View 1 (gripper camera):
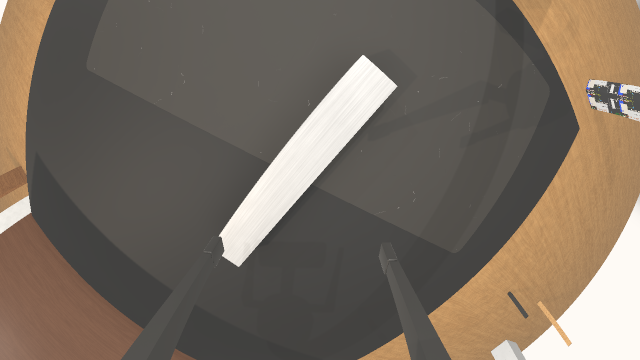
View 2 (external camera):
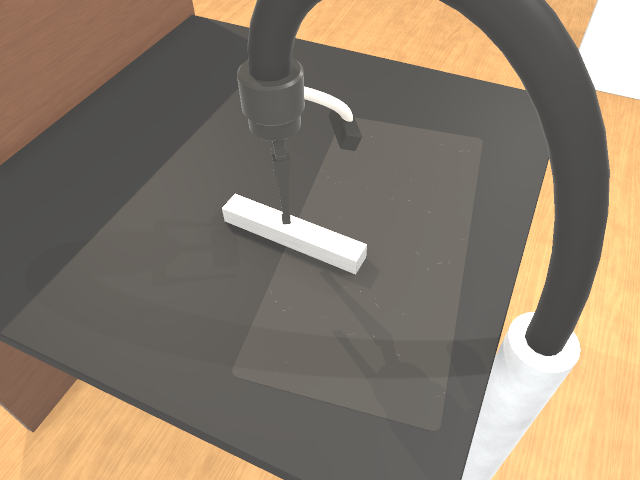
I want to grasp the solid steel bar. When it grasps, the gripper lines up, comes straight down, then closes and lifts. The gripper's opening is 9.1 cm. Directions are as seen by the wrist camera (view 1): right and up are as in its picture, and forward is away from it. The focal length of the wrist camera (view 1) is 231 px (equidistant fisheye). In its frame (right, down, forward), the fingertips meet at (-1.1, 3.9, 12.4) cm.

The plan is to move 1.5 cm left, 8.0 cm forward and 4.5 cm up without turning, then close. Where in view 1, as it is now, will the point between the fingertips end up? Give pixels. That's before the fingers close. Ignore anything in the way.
(289, 172)

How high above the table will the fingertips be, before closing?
1.8 cm

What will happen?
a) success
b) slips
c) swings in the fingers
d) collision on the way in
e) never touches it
b

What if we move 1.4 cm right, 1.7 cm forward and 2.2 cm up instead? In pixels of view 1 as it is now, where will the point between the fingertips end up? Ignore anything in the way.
(324, 206)

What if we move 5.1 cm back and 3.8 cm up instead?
(284, 180)

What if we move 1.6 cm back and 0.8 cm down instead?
(297, 273)

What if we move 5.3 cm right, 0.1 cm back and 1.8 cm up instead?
(394, 216)
